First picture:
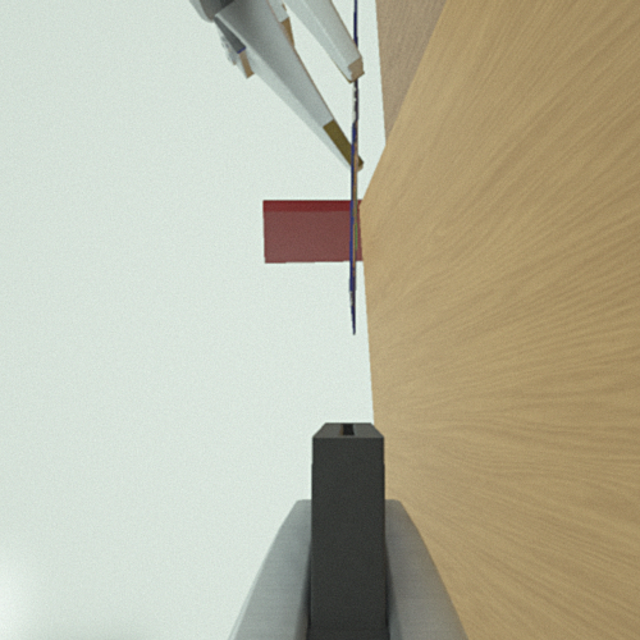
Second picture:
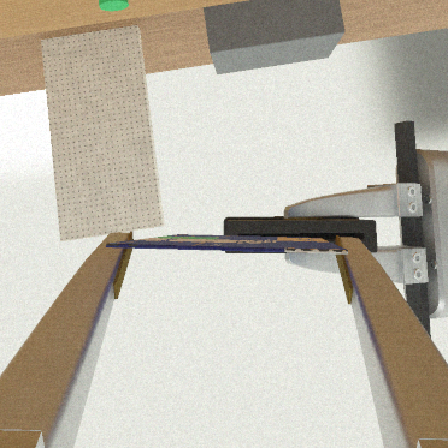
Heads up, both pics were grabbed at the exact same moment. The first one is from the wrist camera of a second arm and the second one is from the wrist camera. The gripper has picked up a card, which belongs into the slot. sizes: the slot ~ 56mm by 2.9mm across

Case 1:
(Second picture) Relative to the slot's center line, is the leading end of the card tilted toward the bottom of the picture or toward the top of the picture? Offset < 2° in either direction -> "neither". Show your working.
Leading end at (248, 237)
50 mm back along its center line: (237, 242)
If it were straight, that would be at (252, 245)
The difference has a component of 2.9 px toward the top of the picture
At about 3.57 px/mm, that's 2.9 / 3.57 = 0.8 mm
Its tail end leans asin(0.8 / 50) = 1° that way, so its leading end points toward the bottom of the picture
So: neither

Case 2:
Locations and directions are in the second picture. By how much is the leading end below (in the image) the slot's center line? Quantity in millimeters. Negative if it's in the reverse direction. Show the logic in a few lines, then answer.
Leading end at (248, 237), slot at (301, 236)
Gap along the axis ≈ 31.5 mm
Pushed straight in, it lands at (246, 233)
Its miss has a component of 2.8 px toward the top of the picture
Scale that way ≈ 2.33 px/mm
Offset = 2.8 / 2.33 = 1.2 mm
So: -1.2

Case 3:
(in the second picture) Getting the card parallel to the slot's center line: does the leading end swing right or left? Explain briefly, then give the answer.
Leading end at (248, 237)
50 mm back along its center line: (237, 242)
If it were straight, that would be at (252, 245)
The difference has a component of 14.9 px left
At about 3.46 px/mm, that's 14.9 / 3.46 = 4.3 mm
Its tail end leans asin(4.3 / 50) = 5° that way, so its leading end points right
So: left

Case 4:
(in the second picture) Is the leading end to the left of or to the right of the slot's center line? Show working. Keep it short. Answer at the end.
Leading end at (248, 237), slot at (301, 236)
Gap along the axis ≈ 31.5 mm
Pushed straight in, it lands at (246, 233)
Its miss has a component of 54.1 px left
Scale that way ≈ 2.26 px/mm
Offset = 54.1 / 2.26 = 23.9 mm
So: left

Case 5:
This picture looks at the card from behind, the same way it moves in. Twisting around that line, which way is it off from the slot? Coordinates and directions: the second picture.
Clockwise.

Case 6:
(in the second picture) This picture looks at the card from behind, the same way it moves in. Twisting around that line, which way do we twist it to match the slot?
Counterclockwise.
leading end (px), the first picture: (352, 317)
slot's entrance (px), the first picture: (348, 428)
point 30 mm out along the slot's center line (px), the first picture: (348, 309)
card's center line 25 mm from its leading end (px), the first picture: (354, 236)
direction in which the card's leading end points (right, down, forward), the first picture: [-0.02, 0.99, -0.14]
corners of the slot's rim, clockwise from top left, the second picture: (237, 233), (364, 232), (364, 239), (237, 240)
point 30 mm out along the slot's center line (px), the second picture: (310, 240)
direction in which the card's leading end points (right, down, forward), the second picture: [0.08, 0.22, 0.97]
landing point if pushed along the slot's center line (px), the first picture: (352, 423)

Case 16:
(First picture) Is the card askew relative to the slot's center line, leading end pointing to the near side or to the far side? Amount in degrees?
near side, 5°
